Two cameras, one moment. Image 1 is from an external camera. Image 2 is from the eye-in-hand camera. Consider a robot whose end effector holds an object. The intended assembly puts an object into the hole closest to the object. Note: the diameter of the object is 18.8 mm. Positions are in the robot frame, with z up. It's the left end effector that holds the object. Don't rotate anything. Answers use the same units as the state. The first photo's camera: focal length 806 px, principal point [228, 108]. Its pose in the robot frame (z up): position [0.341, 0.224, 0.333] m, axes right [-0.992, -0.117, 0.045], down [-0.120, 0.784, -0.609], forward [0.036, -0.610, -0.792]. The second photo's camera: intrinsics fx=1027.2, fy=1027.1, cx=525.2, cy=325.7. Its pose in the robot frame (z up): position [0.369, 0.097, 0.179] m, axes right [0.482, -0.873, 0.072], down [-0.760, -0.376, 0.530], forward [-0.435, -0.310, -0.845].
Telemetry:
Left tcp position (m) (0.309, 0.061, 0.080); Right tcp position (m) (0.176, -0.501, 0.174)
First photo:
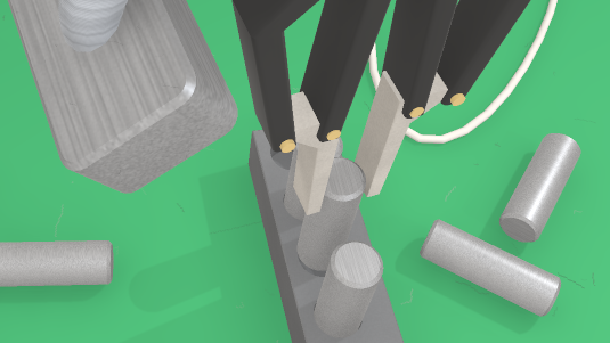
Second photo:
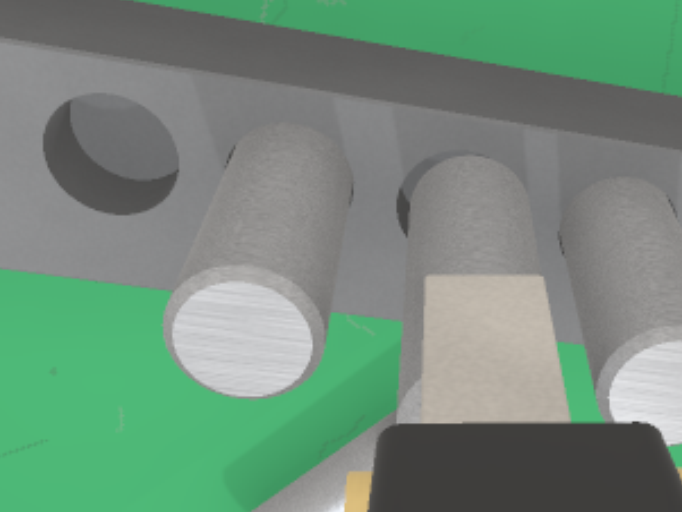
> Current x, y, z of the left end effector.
(0.309, 0.061, 0.080)
